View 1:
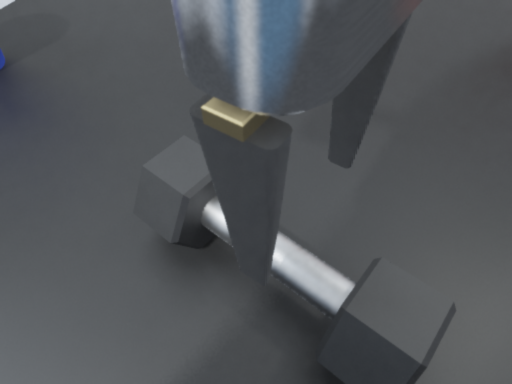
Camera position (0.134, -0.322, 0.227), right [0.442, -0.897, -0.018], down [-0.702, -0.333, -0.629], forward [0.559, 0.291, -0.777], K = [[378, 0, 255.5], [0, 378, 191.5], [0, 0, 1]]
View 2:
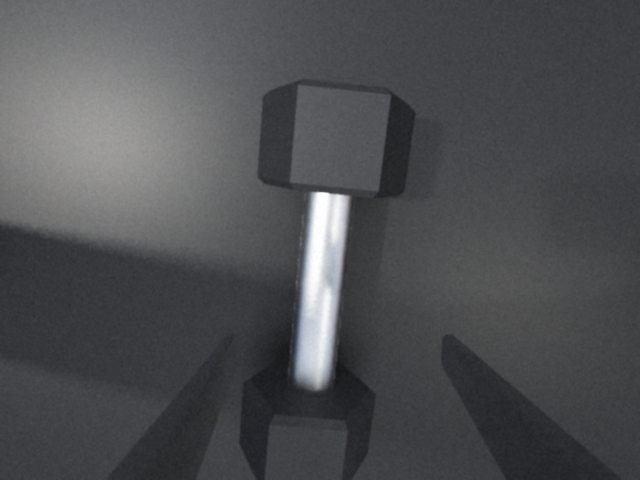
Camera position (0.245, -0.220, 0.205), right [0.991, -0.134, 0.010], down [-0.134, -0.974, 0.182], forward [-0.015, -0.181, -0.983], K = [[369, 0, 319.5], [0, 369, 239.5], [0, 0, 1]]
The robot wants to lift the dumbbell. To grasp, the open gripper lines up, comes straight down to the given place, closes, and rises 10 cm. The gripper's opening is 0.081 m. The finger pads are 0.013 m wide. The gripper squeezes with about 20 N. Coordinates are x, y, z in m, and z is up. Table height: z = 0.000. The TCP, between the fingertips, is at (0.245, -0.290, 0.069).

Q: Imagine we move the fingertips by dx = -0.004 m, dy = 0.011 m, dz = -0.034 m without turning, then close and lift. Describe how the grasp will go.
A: It slips out of the fingers as they lift.
